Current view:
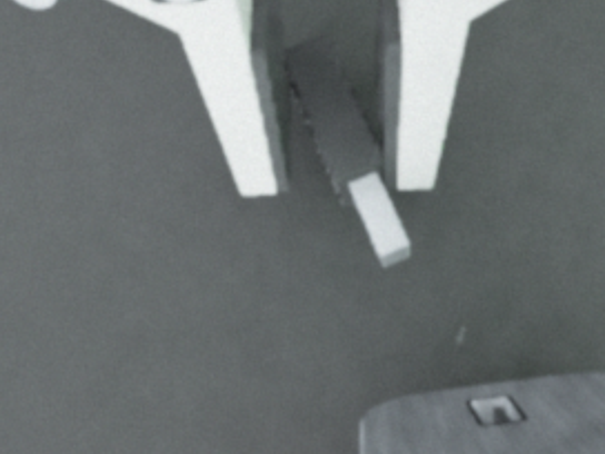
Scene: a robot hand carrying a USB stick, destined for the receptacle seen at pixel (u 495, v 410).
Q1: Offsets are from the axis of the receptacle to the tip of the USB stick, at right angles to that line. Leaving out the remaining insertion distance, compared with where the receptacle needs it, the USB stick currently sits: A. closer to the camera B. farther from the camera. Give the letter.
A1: B
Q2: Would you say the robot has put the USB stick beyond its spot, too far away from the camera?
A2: Yes
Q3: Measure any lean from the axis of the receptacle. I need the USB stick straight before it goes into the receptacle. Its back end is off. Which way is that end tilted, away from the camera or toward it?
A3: Away from the camera.
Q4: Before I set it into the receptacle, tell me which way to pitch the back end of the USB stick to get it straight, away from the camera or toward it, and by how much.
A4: Toward the camera by 11°
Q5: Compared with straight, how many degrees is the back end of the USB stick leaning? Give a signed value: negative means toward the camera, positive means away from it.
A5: +11°
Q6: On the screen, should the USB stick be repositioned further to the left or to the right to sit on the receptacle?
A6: It should be repositioned further to the right.
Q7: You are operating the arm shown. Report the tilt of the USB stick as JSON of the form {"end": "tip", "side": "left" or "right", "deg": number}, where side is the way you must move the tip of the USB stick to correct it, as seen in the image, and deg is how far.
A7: {"end": "tip", "side": "left", "deg": 17}
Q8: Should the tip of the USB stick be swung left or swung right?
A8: It should be swung left.
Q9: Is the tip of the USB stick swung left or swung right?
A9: It's swung right.
